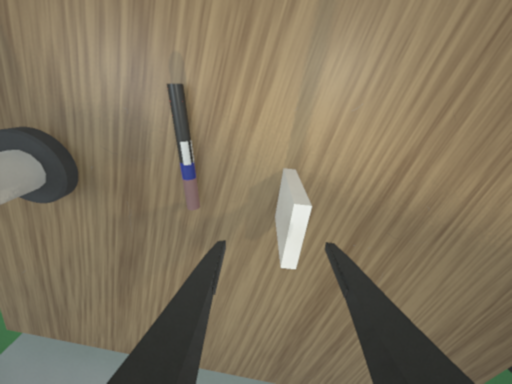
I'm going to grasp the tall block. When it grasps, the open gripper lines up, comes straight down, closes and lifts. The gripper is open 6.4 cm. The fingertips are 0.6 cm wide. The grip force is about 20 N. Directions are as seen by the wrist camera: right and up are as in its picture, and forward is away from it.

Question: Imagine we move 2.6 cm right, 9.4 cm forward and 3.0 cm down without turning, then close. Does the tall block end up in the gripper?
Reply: No.
